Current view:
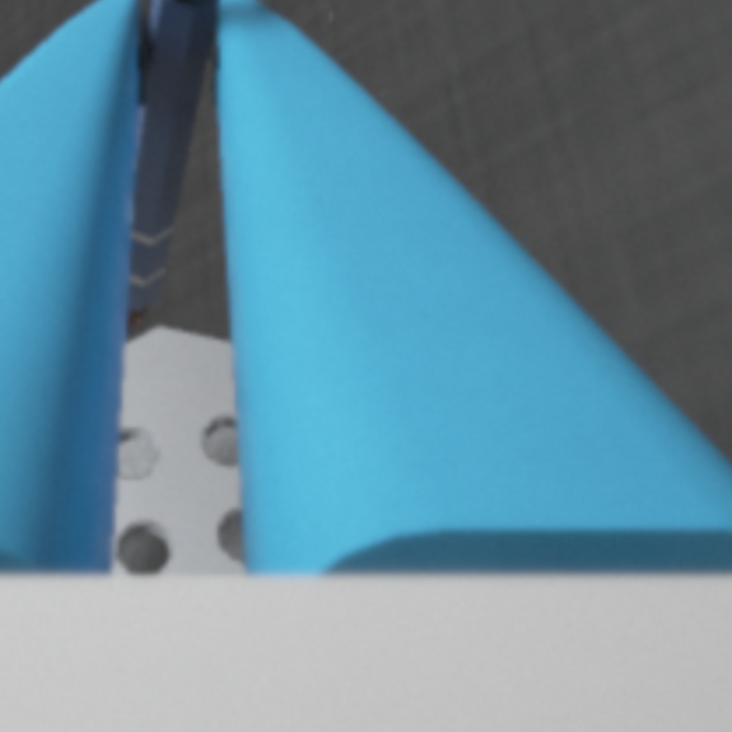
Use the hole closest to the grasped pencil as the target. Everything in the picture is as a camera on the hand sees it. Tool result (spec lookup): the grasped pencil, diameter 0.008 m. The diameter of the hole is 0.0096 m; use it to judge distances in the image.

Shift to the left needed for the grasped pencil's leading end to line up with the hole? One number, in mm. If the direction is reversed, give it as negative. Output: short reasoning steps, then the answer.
Leading end at (128, 332), hole at (132, 453)
Gap along the axis ≈ 42.8 mm
Pushed straight in, it lands at (134, 450)
Its miss has a component of 1.6 px to the right
Scale that way ≈ 5.19 px/mm
Offset = 1.6 / 5.19 = 0.3 mm
Answer: 0.3

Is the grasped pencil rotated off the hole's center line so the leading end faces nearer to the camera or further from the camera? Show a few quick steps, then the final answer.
Leading end at (128, 332)
50 mm back along its center line: (153, 189)
If it were straight, that would be at (119, 149)
The difference has a component of 39.2 px nearer to the camera
At about 5.53 px/mm, that's 39.2 / 5.53 = 7.1 mm
Its back end leans asin(7.1 / 50) = 8° that way, so its leading end points further from the camera
Answer: Further

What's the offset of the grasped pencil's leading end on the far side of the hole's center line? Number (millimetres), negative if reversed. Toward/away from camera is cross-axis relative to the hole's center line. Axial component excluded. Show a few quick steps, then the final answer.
Leading end at (128, 332), hole at (132, 453)
Gap along the axis ≈ 42.8 mm
Pushed straight in, it lands at (134, 450)
Its miss has a component of 2.9 px further from the camera
Scale that way ≈ 4.87 px/mm
Offset = 2.9 / 4.87 = 0.6 mm
Answer: 0.6

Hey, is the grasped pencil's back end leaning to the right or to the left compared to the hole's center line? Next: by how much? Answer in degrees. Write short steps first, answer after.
Leading end at (128, 332)
50 mm back along its center line: (153, 189)
If it were straight, that would be at (119, 149)
The difference has a component of 31.0 px to the right
At about 6.95 px/mm, that's 31.0 / 6.95 = 4.5 mm
Its back end leans asin(4.5 / 50) = 5° that way, so its leading end points to the left
Answer: Right, 5°
